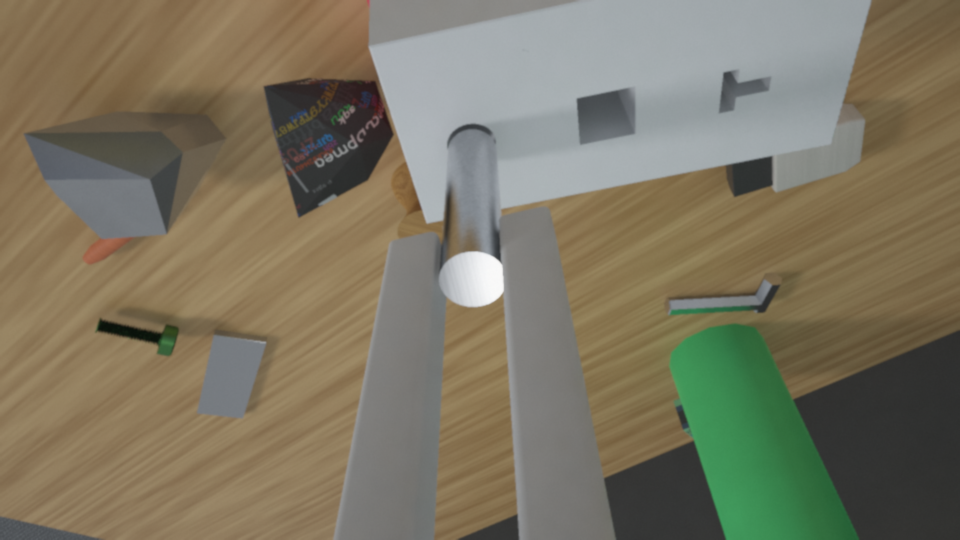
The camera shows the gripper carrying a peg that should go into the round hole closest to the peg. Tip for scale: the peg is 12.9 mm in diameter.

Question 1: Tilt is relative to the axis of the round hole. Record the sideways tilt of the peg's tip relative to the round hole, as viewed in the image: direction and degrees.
Right, 3.5°

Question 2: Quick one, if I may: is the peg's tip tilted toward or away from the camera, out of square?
Away

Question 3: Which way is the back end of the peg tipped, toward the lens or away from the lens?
Toward the lens
